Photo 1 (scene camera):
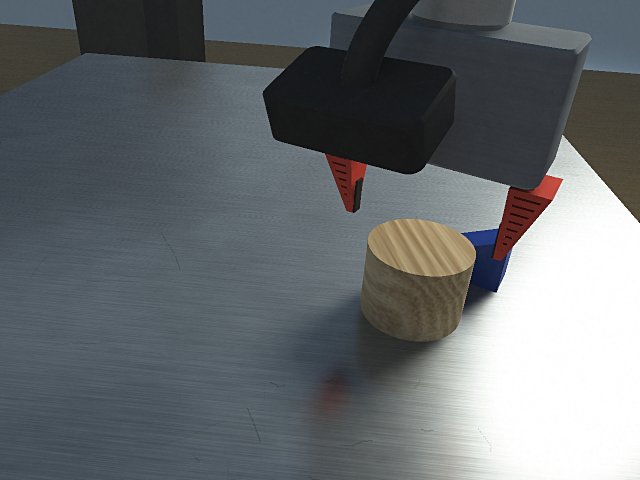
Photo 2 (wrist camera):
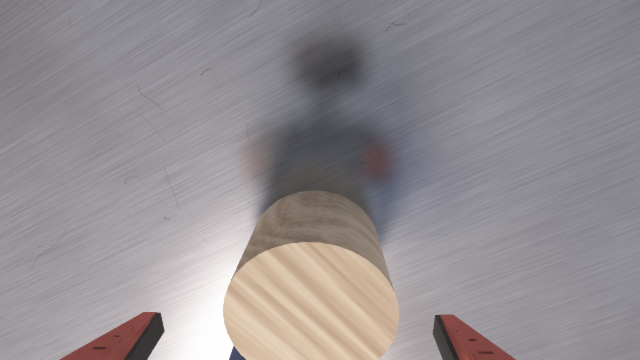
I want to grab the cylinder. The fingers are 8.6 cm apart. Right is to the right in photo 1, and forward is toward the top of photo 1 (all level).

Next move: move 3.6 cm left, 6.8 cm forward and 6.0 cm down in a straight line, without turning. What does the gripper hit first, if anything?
The cylinder
